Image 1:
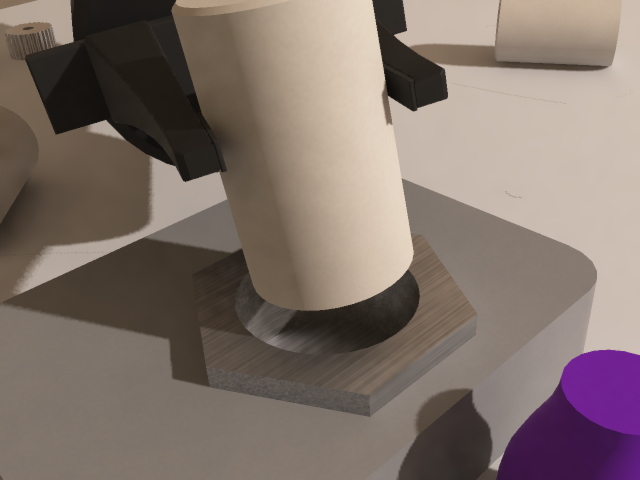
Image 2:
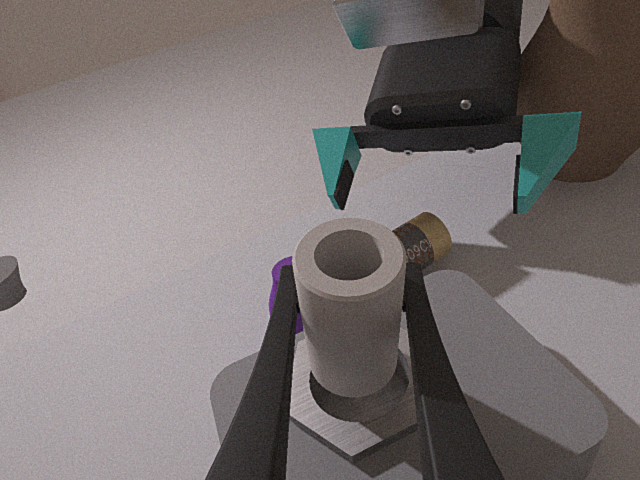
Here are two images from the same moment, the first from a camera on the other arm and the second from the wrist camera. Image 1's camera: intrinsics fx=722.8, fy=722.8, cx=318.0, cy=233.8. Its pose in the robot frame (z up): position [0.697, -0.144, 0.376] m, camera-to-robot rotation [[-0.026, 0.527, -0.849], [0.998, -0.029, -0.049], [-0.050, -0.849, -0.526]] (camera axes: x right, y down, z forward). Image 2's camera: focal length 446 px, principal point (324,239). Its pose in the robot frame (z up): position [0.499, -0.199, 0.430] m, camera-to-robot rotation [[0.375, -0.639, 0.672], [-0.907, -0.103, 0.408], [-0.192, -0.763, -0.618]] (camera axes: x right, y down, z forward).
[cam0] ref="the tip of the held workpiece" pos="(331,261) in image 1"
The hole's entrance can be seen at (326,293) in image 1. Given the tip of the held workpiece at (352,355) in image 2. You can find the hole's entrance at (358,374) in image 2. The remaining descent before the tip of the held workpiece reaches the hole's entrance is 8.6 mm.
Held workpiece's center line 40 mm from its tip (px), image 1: (284,56)
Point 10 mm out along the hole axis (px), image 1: (324,250)
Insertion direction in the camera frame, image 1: [0.05, 0.85, 0.53]
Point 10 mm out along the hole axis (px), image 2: (354,357)
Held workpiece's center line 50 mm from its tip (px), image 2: (348,259)
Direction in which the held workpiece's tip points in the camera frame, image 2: [0.07, 0.71, 0.70]
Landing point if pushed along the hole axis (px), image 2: (356,369)
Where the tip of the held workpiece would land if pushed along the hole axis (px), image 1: (333,297)
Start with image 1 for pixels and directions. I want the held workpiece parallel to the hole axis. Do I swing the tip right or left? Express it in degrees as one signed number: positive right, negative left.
-9
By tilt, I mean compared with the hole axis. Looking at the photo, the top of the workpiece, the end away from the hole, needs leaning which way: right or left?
right
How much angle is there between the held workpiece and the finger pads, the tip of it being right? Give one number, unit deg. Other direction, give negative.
0
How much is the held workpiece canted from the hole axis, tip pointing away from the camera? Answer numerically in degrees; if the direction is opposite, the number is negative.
-3
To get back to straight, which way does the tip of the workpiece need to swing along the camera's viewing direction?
Away from the camera
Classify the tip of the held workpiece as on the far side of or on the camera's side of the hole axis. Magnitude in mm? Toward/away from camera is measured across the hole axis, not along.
Camera's side, 1.7 mm
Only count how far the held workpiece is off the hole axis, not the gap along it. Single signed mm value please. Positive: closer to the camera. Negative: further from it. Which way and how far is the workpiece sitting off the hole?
1.7
